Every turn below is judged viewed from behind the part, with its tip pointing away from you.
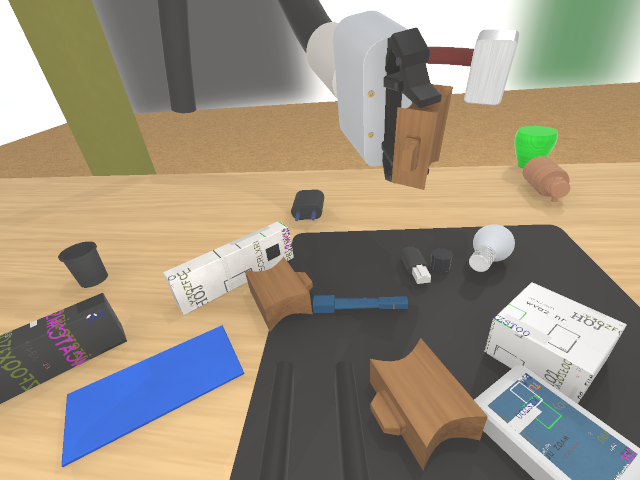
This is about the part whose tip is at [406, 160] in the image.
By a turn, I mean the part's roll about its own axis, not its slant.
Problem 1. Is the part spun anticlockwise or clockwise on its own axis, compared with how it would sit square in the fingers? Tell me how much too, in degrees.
0°
